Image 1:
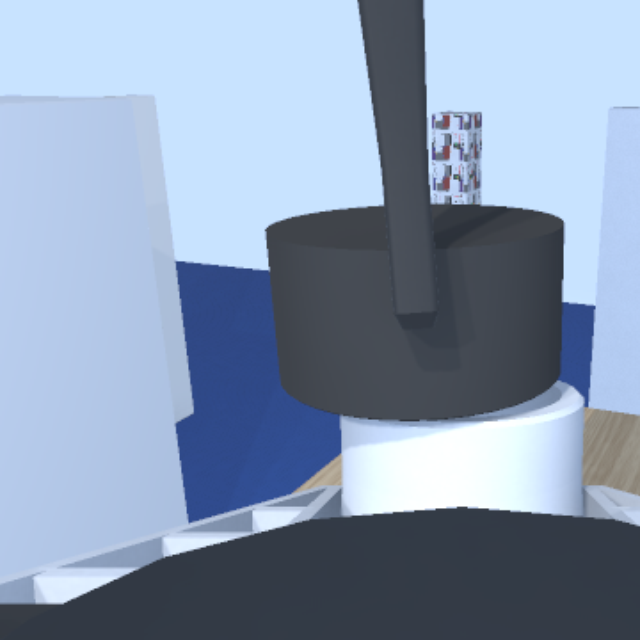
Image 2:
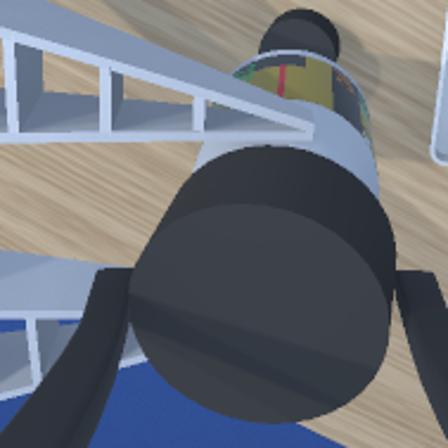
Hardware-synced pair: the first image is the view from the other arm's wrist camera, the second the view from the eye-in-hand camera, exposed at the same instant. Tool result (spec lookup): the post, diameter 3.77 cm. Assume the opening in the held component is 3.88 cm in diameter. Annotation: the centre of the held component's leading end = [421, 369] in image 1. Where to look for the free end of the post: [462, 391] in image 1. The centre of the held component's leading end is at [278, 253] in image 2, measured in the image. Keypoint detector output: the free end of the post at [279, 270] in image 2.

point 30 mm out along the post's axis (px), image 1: [462, 193]
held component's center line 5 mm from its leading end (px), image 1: [420, 338]
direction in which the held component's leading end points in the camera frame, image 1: [0.02, 0.94, 0.34]
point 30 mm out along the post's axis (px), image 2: [271, 373]
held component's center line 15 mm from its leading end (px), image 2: [263, 298]
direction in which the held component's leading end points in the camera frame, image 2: [0.17, -0.47, 0.87]
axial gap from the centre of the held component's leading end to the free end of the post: 3.7 mm
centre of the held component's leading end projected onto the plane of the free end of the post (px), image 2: [279, 242]
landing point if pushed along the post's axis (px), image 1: [421, 392]
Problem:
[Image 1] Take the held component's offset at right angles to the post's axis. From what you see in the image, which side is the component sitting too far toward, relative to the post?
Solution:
The left
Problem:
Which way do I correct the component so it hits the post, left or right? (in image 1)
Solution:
right
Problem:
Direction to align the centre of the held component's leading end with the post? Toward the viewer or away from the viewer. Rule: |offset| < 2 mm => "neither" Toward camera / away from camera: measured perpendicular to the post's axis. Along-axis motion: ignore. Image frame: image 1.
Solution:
neither
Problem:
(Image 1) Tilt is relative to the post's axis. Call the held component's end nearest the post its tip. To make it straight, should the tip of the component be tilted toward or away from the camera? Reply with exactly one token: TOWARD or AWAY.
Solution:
TOWARD
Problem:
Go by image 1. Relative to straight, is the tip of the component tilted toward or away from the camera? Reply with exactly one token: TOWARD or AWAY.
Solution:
AWAY
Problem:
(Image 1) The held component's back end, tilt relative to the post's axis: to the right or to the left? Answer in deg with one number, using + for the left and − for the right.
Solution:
1.2
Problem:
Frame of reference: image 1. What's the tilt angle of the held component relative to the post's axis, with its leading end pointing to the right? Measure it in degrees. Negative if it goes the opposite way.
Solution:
1.2
